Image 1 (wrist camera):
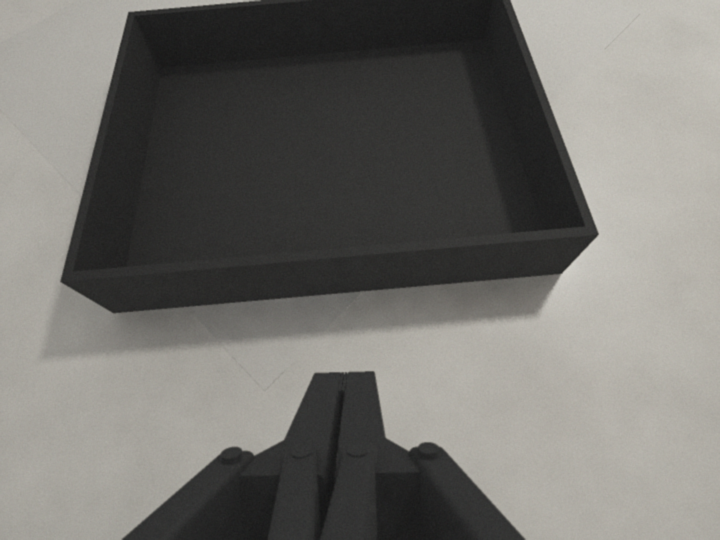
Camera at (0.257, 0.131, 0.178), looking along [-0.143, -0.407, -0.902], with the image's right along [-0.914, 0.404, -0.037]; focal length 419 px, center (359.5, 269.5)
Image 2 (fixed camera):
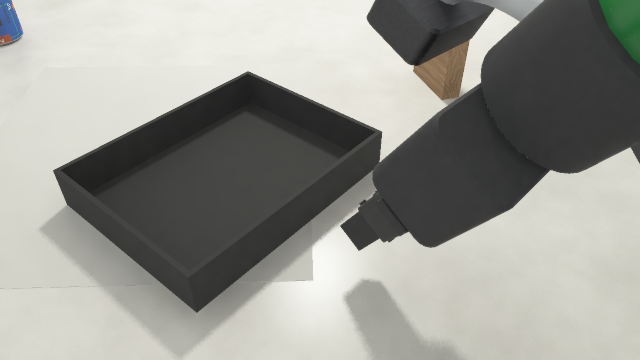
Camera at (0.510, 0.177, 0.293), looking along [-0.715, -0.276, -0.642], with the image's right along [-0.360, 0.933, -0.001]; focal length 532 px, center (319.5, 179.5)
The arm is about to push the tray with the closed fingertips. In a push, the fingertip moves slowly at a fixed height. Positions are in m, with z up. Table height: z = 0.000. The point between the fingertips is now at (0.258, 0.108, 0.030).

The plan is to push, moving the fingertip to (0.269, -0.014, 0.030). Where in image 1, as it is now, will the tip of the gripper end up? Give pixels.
(219, 159)

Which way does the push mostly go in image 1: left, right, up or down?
up

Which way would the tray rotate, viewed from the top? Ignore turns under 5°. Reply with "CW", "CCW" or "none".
CW
